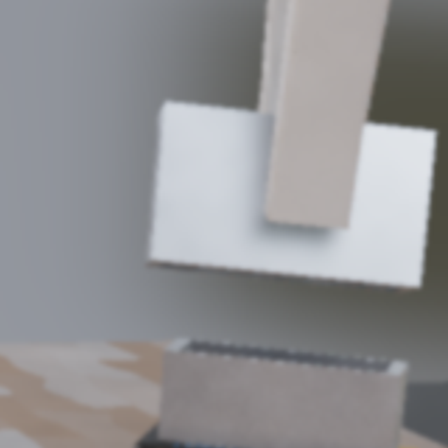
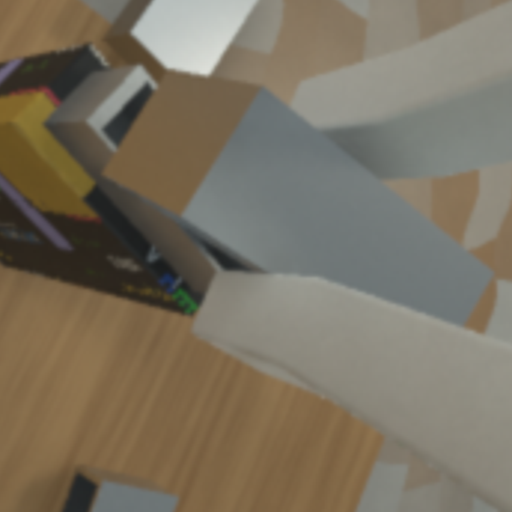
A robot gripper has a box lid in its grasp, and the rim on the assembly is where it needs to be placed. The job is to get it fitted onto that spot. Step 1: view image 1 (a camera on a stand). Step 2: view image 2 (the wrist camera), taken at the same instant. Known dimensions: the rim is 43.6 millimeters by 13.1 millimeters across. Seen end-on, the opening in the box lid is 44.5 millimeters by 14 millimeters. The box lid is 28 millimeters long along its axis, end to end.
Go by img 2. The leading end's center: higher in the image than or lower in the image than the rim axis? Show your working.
Leading end at [254, 204], rim at [195, 190]
Gap along the axis ≈ 14.3 mm
Pushed straight on, it lands at [203, 200]
Its miss has a component of 9.5 px toward the bottom of the picture
Scale that way ≈ 5.92 px/mm
Offset = 9.5 / 5.92 = 1.6 mm
Answer: Lower
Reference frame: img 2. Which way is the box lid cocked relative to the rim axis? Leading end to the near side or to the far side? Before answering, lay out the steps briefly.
Leading end at [254, 204]
20 mm back along its center line: [325, 234]
If it were straight, that would be at [342, 210]
The difference has a component of 13.4 px to the near side
At about 5.36 px/mm, that's 13.4 / 5.36 = 2.5 mm
Its tail end leans asin(2.5 / 20) = 7° that way, so its leading end points to the far side
Answer: Far side
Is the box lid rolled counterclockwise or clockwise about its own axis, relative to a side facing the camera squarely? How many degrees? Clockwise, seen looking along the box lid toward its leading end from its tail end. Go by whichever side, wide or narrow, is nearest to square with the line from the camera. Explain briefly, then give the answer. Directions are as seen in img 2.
Across its leading end, its midline runs from [224, 252] to [284, 156]
Square to the camera, that would run from [232, 256] to [277, 151]
So it's rolled about 10° clockwise
Answer: Clockwise, 10°
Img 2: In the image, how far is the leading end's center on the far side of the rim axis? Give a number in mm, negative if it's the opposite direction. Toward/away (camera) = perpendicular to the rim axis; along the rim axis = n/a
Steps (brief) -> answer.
Img 2: leading end at [254, 204], rim at [195, 190]
Img 1: leading end at [280, 277], rim at [286, 356]
Let g be the gap along the axis, d the offset away from img 2's camera, and s the offset downward in img 2
s ≈ 1.6 mm
In img 2 it looks 9.3 mm out along the axis: 0.55 g + 0.84 d - 0.01 s = 9.3
In img 1 it looks 14.1 mm out along the axis: 0.98 g - 0.1 d + 0.15 s = 14.1
Solving: g = 14.3 mm, d = 1.7 mm
Answer: 1.7
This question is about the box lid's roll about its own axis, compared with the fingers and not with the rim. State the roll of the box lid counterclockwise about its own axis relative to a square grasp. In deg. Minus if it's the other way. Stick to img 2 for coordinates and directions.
0
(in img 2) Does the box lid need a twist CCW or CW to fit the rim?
It needs a 15° twist CW.
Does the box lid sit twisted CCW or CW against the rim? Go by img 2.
It sits twisted 15° CCW.
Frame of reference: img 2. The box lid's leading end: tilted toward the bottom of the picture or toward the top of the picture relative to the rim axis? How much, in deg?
Up, 10°
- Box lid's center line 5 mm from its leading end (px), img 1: [282, 249]
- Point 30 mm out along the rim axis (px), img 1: [300, 191]
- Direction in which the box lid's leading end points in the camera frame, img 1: [-0.09, 0.99, 0.10]
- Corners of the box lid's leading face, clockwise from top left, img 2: [168, 67], [380, 228], [327, 317], [100, 173]
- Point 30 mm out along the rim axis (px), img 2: [313, 197]
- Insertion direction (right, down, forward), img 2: [-0.62, -0.06, 0.78]
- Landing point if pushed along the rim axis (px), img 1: [274, 354]
